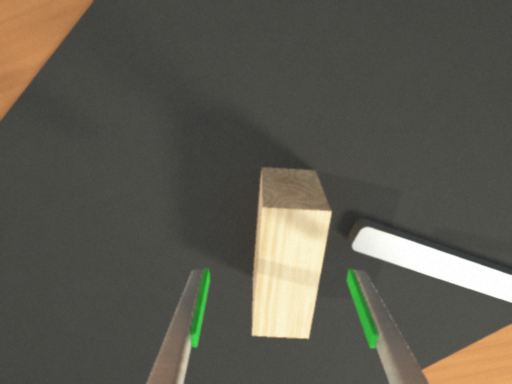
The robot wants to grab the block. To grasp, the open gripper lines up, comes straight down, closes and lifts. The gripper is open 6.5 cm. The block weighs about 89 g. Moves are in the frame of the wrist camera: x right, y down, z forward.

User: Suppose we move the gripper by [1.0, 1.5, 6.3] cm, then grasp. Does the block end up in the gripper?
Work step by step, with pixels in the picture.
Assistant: Open fingertips: [237, 273] and [336, 274]
Their height above the table: 1.8 cm
Way in: clear.
The fingers overlap it by 3.4 cm from their tips.
Width at the pads: 3.3 cm
Once gripped, the pads press on it head-on.
Weight: about 89 g
Center of mass: [284, 250], 2.4 cm horizontally from the middle of where it's gripped
The pads can hold that.
Answer: Yes
